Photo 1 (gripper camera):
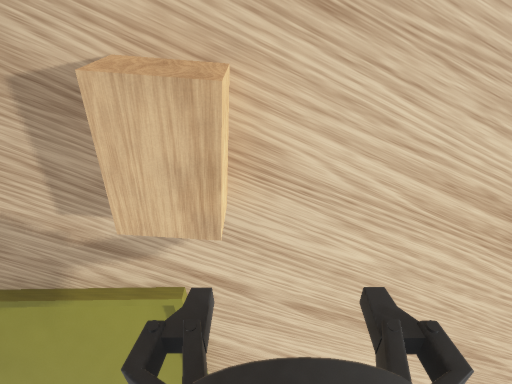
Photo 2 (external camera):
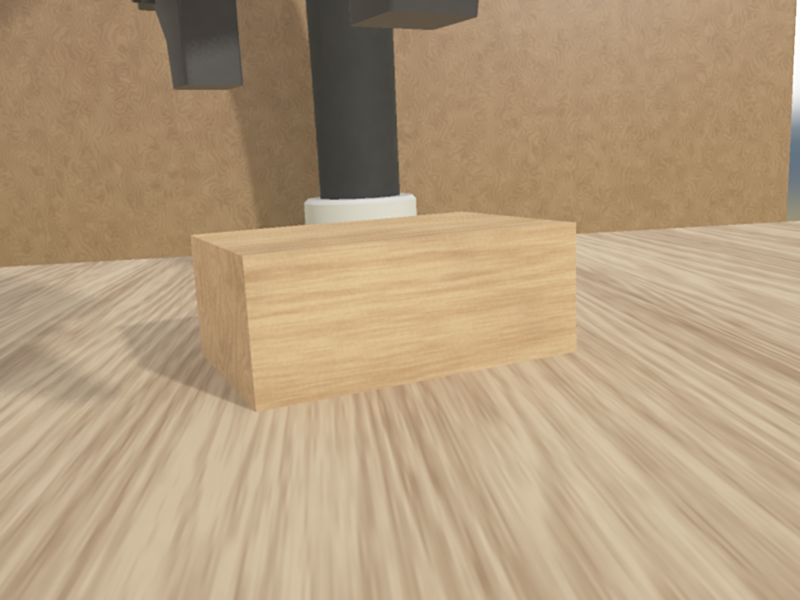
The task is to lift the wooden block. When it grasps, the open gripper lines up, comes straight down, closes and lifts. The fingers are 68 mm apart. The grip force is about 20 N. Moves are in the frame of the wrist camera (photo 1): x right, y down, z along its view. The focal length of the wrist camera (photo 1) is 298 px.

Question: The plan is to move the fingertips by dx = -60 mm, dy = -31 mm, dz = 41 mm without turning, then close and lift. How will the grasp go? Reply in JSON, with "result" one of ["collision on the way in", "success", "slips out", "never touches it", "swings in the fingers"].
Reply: {"result": "success"}

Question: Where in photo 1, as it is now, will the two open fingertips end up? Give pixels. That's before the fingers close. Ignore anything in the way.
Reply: (123, 219) and (236, 218)
